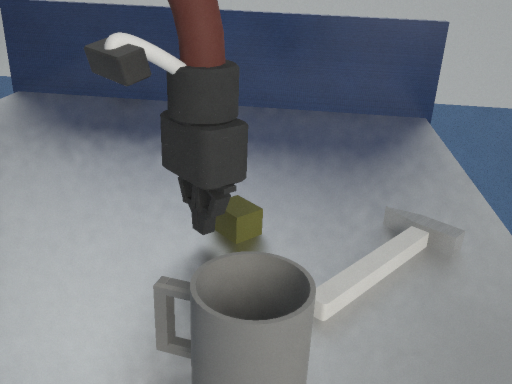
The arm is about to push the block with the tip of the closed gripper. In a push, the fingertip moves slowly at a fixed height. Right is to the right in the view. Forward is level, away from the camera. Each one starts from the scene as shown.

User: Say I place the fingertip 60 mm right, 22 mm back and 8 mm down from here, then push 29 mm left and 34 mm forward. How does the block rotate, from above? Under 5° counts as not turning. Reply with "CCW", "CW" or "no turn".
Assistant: CW

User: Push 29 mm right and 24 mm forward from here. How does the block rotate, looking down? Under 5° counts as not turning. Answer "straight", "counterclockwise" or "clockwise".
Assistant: straight

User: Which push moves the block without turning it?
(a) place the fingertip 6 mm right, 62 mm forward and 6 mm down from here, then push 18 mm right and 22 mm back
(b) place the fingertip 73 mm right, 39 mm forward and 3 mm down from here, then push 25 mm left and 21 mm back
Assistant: (a)

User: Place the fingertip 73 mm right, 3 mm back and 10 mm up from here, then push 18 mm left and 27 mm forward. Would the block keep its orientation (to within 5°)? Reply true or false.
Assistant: false

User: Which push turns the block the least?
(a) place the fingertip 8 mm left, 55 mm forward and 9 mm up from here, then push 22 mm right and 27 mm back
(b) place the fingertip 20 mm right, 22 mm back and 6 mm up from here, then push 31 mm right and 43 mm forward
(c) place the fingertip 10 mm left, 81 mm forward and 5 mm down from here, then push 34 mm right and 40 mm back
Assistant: (c)

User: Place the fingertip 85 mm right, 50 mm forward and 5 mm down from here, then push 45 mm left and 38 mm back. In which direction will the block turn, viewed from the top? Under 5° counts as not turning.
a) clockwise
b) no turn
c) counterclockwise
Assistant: a

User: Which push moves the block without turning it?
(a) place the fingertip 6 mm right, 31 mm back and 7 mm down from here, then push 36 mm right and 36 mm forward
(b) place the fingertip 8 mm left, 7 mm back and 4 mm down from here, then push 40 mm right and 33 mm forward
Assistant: (b)
